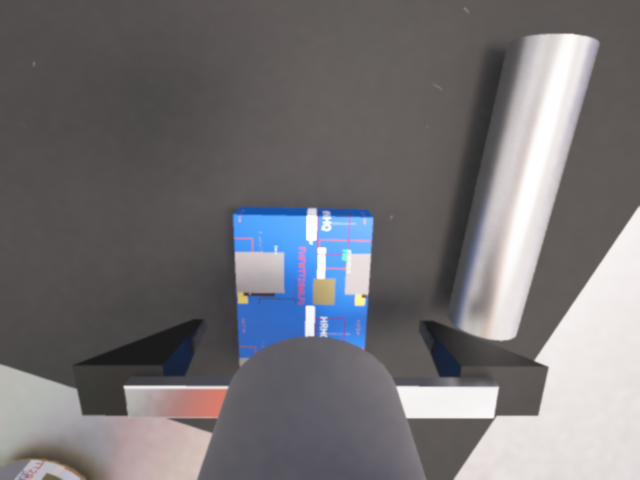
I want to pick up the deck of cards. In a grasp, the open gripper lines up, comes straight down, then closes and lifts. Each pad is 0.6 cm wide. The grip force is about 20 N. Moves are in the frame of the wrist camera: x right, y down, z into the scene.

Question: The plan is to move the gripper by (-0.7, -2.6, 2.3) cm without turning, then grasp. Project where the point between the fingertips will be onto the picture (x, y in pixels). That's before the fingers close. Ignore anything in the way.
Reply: (301, 267)

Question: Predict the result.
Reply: It's held firmly, and lifts cleanly.

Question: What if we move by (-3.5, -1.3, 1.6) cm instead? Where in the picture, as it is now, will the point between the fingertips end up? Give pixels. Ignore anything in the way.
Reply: (245, 292)

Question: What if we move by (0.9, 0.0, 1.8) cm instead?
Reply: (330, 317)
